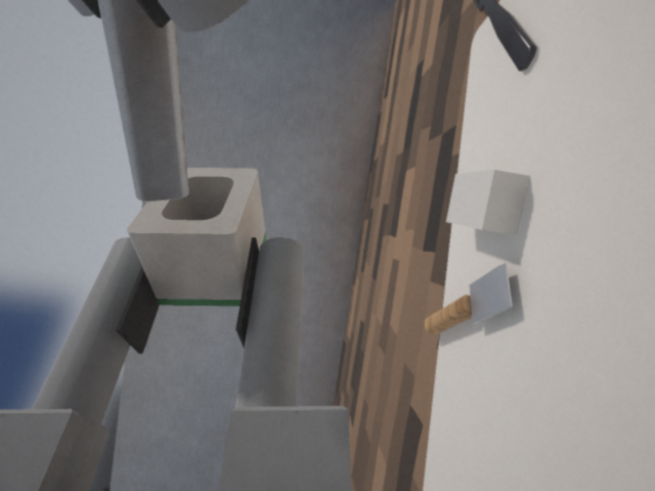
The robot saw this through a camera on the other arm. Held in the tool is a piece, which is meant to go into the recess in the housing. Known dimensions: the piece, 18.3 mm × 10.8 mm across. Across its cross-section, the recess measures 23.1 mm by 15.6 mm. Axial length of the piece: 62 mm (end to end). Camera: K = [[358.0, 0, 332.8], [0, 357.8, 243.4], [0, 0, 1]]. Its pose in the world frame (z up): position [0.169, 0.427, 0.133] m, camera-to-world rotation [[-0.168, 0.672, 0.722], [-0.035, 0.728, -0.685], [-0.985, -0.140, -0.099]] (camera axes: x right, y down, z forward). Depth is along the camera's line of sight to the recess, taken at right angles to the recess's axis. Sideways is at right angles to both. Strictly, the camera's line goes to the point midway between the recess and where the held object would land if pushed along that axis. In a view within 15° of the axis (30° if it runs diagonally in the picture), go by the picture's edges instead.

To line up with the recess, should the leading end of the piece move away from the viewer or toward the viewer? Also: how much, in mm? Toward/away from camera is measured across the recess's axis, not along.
Away, 8.0 mm
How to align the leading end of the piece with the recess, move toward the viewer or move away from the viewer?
Away
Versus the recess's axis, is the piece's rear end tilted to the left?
No
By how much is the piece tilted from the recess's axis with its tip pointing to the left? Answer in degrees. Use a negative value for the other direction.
8
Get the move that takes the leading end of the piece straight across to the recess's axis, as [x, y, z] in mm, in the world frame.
[0.9, -10.8, -3.9]
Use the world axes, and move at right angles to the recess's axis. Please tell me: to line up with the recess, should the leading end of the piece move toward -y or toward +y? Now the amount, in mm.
-y, 10.8 mm
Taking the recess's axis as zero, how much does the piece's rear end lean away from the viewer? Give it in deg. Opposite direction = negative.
-6
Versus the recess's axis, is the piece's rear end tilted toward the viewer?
Yes
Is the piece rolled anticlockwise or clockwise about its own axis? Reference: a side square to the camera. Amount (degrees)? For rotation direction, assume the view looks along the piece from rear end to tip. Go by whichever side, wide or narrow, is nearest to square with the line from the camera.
Anticlockwise, 3 degrees
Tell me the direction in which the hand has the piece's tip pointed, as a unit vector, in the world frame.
[0.99, 0.11, 0.02]
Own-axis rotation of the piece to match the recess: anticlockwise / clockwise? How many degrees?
Clockwise, 26 degrees
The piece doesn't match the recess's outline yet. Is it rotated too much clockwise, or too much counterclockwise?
It's rotated too much counterclockwise.
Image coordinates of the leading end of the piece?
(159, 180)
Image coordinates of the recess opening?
(200, 196)
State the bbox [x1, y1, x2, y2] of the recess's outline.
[161, 176, 234, 220]
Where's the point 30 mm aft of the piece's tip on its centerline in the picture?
(140, 39)
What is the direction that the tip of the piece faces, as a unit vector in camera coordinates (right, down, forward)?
[-0.19, 0.74, 0.64]
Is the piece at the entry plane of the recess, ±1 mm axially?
No
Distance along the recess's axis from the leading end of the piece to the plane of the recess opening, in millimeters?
10.9 mm
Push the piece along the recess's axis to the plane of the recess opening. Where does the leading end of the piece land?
(171, 218)
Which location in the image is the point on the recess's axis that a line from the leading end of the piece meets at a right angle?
(191, 160)
